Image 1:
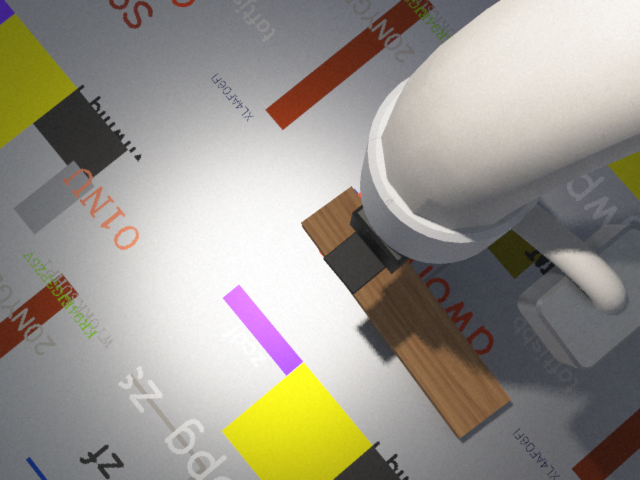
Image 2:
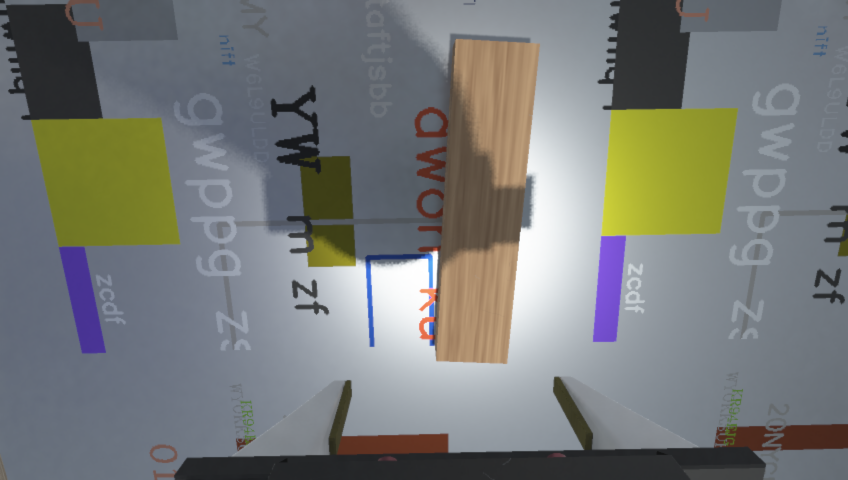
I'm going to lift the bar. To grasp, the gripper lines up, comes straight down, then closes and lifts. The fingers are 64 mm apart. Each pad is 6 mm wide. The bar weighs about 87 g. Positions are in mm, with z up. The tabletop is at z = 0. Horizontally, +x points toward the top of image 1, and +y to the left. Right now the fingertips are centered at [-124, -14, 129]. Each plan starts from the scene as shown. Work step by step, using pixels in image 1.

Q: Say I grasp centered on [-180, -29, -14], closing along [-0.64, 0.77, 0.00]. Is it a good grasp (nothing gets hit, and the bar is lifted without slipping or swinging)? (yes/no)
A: Open fingertips: [384, 360] and [453, 302]
Their height above the table: -14 mm
Way in: a finger hits the table at [386, 364].
Answer: no

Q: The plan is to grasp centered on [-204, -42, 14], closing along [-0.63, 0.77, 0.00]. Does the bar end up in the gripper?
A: Open fingertips: [406, 396] and [479, 335]
Their height above the table: 14 mm
Way in: clear.
The fingers overlap it by 6 mm from their tips.
Width at the pads: 42 mm
Once gripped, the pads press on it head-on.
Weight: about 87 g
Center of mass: [403, 310], 45 mm horizontally from the middle of where it's gripped
The pads can hold that.
Answer: Yes

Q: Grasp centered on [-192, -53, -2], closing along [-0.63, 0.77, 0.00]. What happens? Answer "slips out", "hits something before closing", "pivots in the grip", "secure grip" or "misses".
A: Open fingertips: [419, 377] and [490, 318]
Their height above the table: -2 mm
Way in: a finger hits the bar at [420, 375].
Answer: hits something before closing
